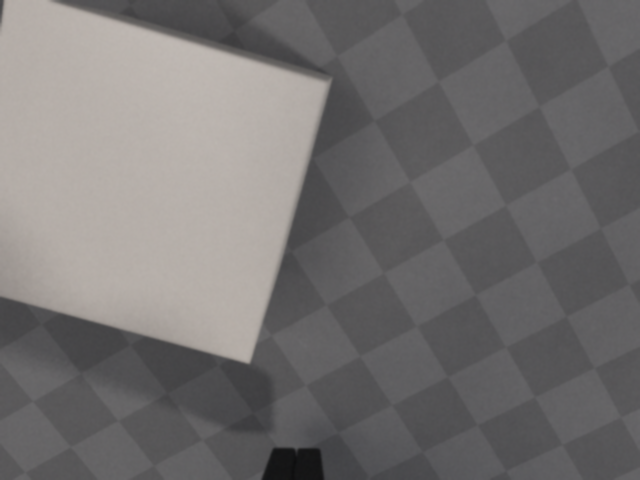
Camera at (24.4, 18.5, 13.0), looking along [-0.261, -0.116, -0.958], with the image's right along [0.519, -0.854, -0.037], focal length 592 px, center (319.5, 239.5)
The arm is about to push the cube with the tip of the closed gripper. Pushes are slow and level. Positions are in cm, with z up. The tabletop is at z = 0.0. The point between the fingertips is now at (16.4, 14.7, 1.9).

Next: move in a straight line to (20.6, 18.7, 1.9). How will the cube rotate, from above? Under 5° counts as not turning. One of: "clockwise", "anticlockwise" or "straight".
anticlockwise
